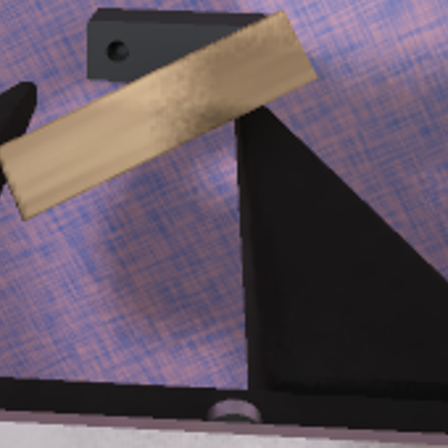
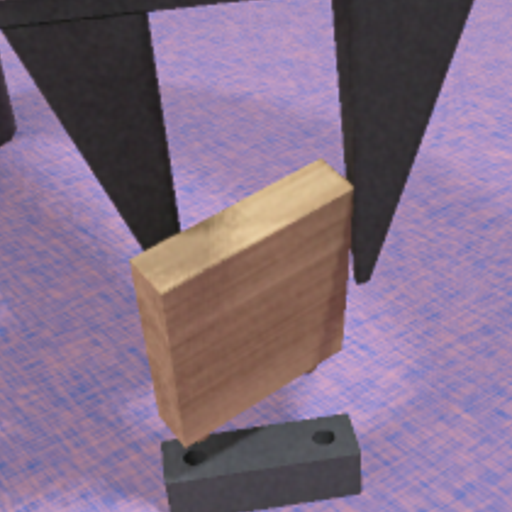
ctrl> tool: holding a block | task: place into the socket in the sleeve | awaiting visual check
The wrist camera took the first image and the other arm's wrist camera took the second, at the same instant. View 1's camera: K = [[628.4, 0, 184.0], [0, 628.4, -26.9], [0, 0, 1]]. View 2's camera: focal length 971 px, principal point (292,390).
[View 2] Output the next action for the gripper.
Tilt the block's rear end 2.0° left and 16.7° away from the camera, pivoting on its leading end. Twist it 28.1° clockwise, as seen from its rear end. Shift the block 4.7 mm towards the camera. Then slide it straight in.
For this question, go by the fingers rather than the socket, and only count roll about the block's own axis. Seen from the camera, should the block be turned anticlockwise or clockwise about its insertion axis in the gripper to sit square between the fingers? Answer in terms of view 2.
Clockwise
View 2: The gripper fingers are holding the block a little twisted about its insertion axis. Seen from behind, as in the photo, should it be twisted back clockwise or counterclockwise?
Clockwise
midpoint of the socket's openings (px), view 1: (180,54)
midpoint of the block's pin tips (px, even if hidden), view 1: (177,86)
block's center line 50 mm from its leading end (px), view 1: (164,102)
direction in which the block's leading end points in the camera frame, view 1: [0.04, 0.11, 0.99]
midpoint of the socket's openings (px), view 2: (259,447)
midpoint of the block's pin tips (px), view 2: (253,399)
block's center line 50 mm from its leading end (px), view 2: (248,282)
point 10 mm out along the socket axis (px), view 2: (256,421)
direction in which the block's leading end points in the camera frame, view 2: [-0.01, 0.57, 0.82]
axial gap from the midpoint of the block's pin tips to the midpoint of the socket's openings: 14.3 mm
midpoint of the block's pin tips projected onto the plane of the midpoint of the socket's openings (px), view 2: (257,436)
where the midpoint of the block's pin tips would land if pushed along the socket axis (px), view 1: (180,69)
